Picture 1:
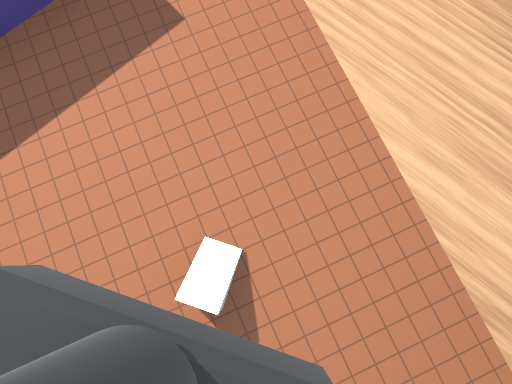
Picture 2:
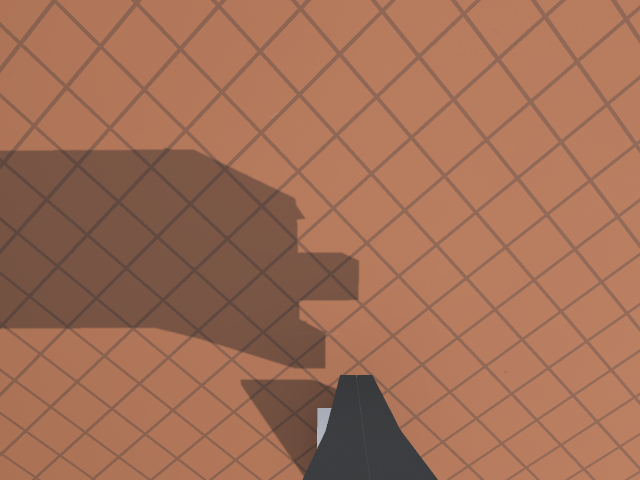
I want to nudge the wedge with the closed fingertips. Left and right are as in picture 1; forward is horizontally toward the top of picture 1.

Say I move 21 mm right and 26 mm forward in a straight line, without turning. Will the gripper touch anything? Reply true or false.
true
